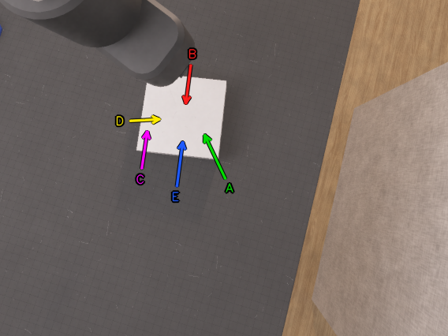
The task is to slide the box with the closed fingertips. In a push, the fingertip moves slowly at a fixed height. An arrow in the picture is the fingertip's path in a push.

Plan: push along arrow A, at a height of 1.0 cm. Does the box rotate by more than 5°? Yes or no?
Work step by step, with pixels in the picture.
The push goes from (225, 178) to (204, 135).
In the picture, it goes mostly up.
The center of mass is at (184, 117).
The push's line passes right of the center of mass.
Pushing up, right of the center of mass, turns it counterclockwise.
Answer: Yes
